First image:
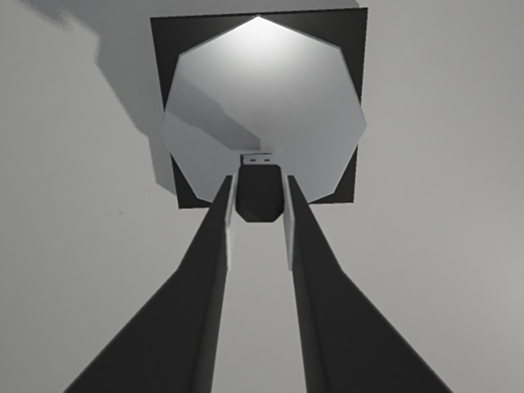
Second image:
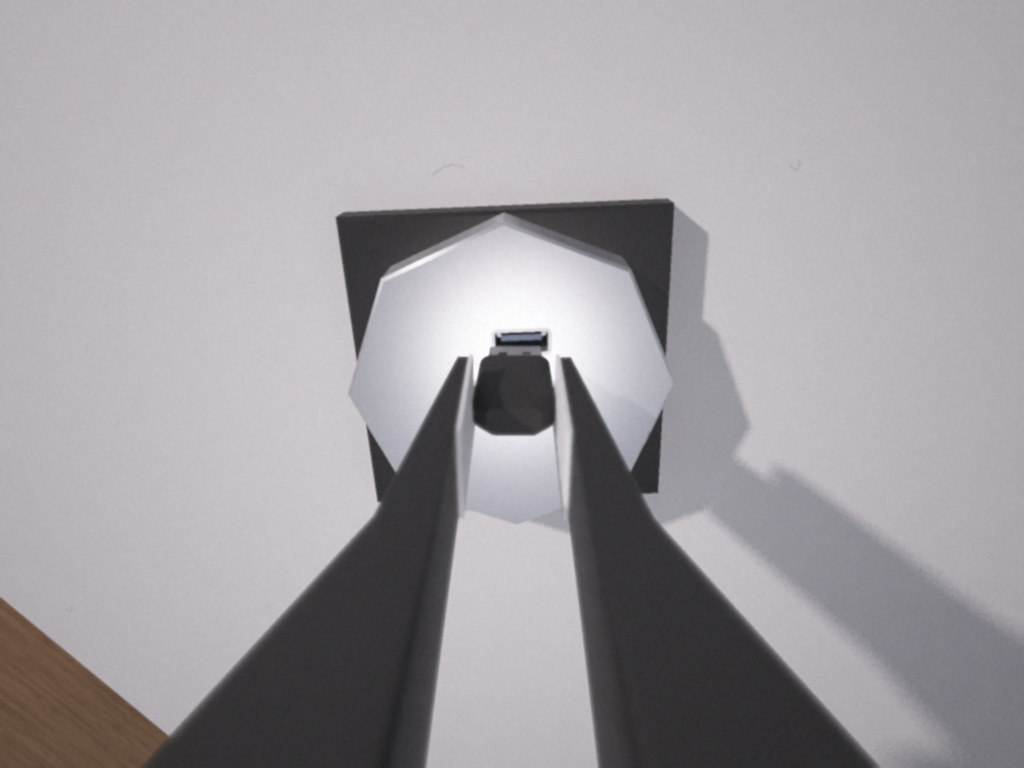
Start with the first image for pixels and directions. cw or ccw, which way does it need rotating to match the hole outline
ccw

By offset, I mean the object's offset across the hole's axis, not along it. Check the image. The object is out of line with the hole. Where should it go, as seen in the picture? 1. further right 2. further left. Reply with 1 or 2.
2

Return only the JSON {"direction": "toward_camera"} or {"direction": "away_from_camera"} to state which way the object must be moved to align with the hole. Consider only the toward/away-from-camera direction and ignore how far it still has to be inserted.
{"direction": "away_from_camera"}

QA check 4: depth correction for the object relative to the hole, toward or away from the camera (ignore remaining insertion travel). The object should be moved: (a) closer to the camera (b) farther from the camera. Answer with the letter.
b

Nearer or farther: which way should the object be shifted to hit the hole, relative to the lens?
Farther

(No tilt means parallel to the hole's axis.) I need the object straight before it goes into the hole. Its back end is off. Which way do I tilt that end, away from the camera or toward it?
Toward the camera.

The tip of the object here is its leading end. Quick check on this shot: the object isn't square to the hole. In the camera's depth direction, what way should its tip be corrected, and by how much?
Away from the camera, 4°
